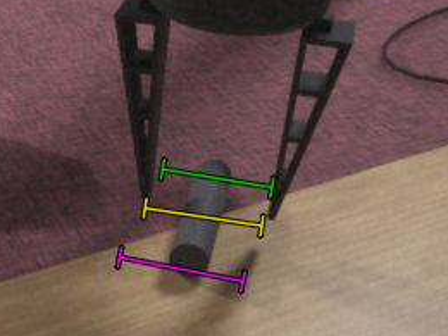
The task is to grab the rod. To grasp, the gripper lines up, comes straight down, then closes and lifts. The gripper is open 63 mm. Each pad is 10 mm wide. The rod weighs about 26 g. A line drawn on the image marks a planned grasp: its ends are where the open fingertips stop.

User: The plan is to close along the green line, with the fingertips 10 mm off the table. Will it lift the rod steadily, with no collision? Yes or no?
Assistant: Yes
